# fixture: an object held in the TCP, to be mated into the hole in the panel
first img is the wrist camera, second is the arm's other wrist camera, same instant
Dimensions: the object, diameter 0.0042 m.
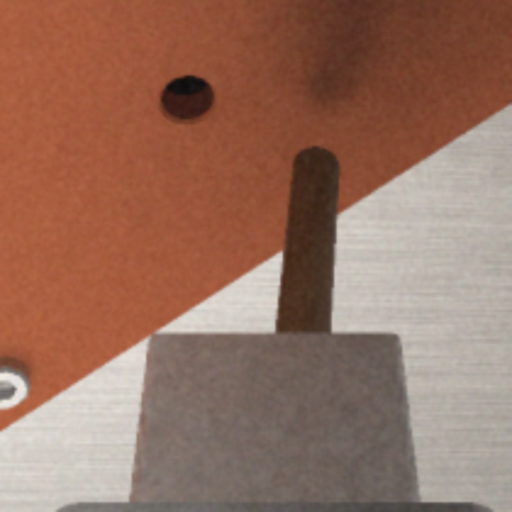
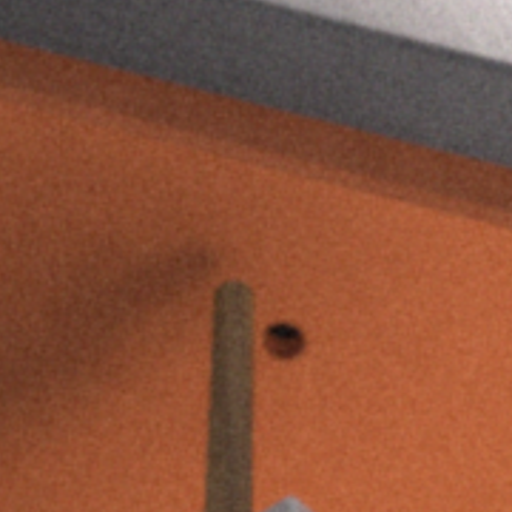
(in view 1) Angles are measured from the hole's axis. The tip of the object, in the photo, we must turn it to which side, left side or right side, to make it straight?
left
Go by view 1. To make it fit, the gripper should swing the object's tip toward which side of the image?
Left
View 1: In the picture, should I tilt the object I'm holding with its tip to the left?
Yes
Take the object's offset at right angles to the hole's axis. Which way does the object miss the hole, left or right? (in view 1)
right
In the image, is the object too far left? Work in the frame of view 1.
No
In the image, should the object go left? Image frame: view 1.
Yes
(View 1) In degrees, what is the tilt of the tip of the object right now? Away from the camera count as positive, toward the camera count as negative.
+6°
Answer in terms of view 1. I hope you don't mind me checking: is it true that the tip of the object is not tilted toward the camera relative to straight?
Yes
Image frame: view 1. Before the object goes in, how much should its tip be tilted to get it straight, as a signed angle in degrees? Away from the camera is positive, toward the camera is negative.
-6°
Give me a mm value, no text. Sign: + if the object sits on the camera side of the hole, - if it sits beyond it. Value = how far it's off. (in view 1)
-4.2
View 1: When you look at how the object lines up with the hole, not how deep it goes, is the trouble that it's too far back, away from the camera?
Yes
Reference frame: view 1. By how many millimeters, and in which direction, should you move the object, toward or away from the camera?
4.2 mm toward the camera
